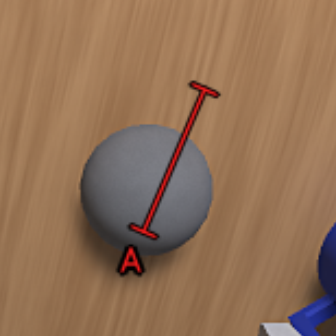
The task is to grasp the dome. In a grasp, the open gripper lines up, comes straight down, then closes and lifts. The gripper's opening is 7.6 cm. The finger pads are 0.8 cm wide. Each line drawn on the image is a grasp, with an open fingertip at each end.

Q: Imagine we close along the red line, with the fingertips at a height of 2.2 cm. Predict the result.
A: A finger hits the dome on the way in.
